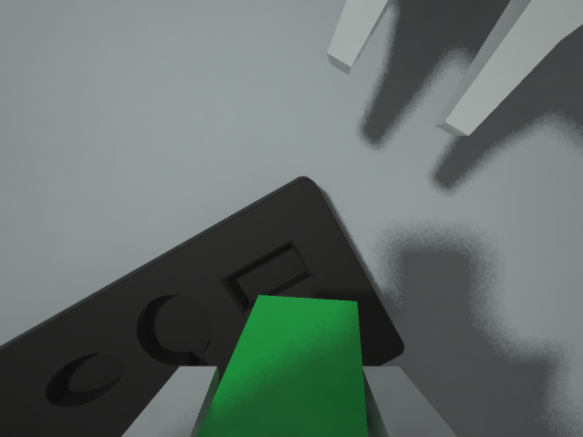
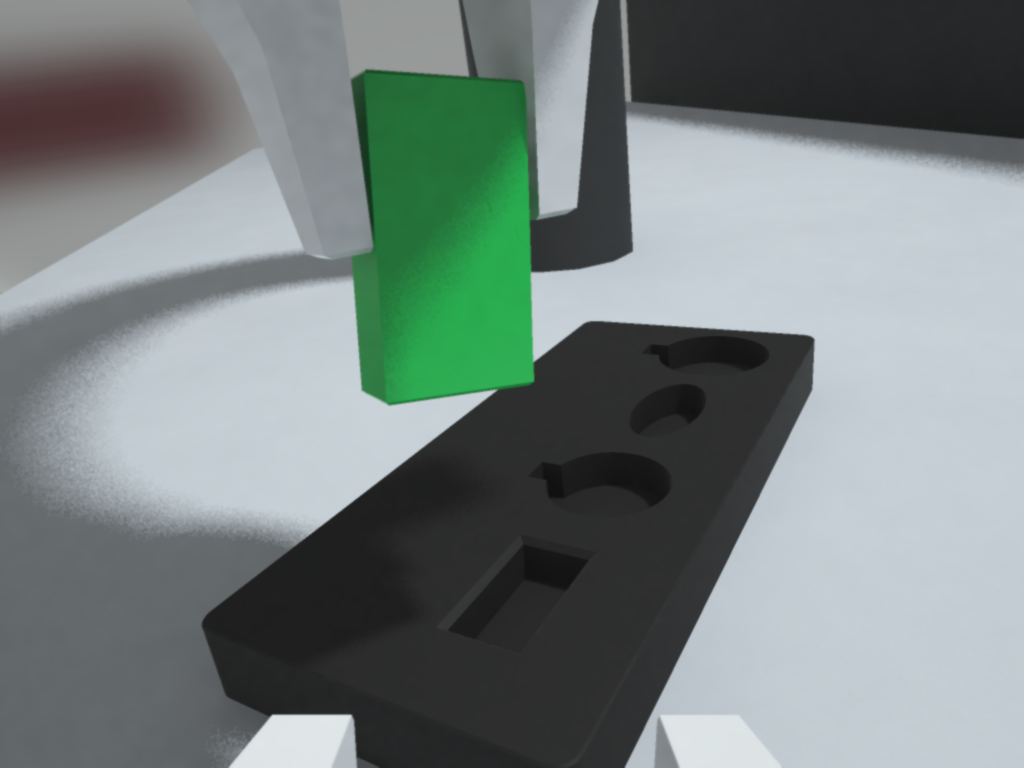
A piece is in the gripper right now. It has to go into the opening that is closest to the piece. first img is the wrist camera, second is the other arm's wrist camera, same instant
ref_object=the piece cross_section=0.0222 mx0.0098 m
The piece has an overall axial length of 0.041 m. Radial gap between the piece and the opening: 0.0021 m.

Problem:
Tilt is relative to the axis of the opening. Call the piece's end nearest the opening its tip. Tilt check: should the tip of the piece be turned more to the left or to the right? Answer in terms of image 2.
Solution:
right
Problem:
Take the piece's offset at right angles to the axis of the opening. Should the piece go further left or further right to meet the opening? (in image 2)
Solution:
right
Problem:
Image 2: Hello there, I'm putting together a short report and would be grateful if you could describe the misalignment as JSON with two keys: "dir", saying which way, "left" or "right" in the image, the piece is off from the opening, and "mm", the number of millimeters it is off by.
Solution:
{"dir": "left", "mm": 6.7}
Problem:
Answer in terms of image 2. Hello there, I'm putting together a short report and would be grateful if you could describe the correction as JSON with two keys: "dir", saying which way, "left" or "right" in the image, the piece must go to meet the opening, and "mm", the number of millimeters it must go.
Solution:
{"dir": "right", "mm": 6.7}
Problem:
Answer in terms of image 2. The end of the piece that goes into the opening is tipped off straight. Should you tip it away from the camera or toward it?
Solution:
away
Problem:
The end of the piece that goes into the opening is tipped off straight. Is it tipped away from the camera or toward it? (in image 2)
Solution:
toward
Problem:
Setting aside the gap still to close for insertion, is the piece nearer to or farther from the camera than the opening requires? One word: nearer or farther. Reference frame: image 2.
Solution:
nearer
